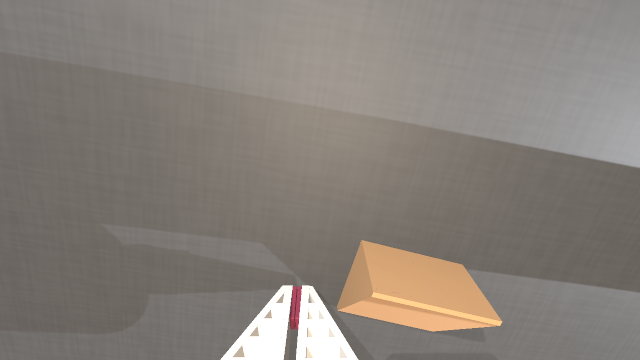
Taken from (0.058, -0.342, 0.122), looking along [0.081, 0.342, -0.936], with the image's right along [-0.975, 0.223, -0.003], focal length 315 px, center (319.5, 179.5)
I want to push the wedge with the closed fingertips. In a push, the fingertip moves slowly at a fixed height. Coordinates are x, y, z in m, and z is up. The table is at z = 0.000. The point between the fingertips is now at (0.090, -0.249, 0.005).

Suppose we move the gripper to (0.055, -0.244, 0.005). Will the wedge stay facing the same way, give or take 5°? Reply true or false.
true

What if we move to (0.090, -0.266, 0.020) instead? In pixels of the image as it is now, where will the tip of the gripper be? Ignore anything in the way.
(284, 283)

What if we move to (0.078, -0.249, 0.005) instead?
(323, 286)
